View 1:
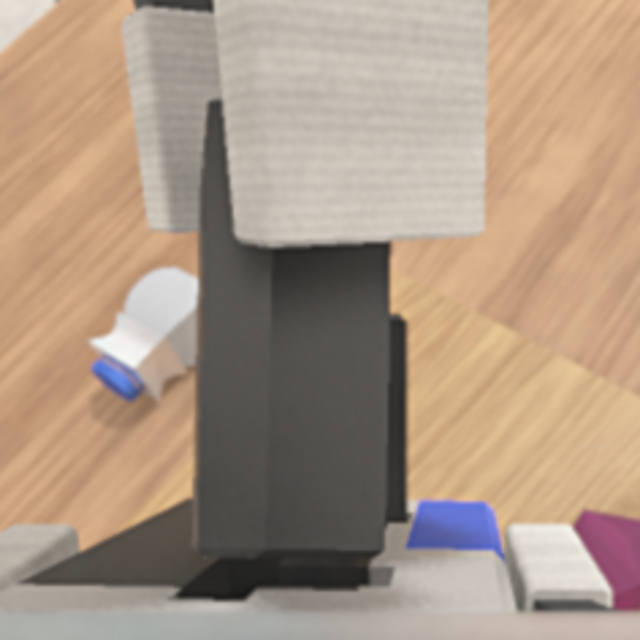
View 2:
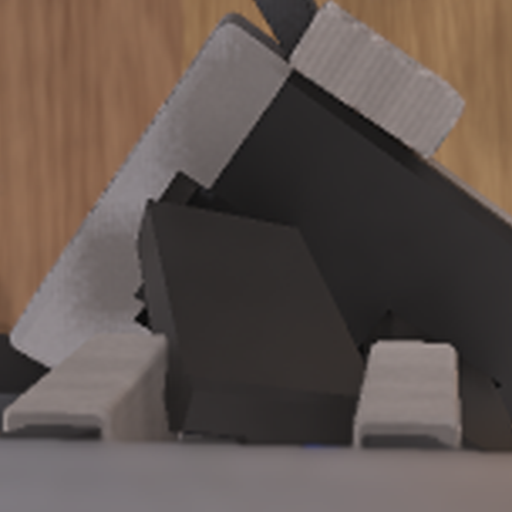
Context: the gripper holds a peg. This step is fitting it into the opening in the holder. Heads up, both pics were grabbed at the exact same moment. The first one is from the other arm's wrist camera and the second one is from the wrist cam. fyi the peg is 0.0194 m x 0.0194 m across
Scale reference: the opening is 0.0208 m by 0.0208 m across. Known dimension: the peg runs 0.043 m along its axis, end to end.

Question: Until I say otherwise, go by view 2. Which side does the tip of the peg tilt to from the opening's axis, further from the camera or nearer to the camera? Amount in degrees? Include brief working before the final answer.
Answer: Tip at [205, 277]
30 mm back along its center line: [241, 404]
If it were straight, that would be at [189, 375]
The difference has a component of 24.2 px further from the camera
At about 8.55 px/mm, that's 24.2 / 8.55 = 2.8 mm
Its tail end leans asin(2.8 / 30) = 5° that way, so its tip points nearer to the camera
So: Nearer, 5°

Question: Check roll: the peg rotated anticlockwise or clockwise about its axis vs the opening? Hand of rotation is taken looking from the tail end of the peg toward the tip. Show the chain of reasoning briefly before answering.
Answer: Across its tip, its midline runs from [136, 266] to [270, 288]
Matched to the opening, that would run from [145, 246] to [260, 307]
So it's rolled about 20° anticlockwise
So: Anticlockwise

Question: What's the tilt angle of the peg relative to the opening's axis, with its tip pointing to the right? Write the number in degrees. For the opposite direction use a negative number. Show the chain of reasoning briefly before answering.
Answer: Tip at [205, 277]
30 mm back along its center line: [241, 404]
If it were straight, that would be at [189, 375]
The difference has a component of 57.0 px to the right
At about 9.68 px/mm, that's 57.0 / 9.68 = 5.9 mm
Its tail end leans asin(5.9 / 30) = 11° that way, so its tip points to the left
So: -11
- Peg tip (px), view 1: [288, 556]
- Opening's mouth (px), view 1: [295, 574]
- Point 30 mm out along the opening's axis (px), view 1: [287, 281]
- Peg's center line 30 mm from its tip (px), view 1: [294, 275]
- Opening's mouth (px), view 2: [203, 277]
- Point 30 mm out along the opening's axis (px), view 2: [187, 372]
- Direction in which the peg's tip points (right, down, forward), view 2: [-0.32, -0.49, 0.81]
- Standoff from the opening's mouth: 2.0 mm
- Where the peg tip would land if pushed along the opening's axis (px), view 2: [206, 272]
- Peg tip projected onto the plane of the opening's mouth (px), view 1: [288, 574]

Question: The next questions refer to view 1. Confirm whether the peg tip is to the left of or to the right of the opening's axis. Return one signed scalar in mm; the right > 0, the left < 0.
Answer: -0.8
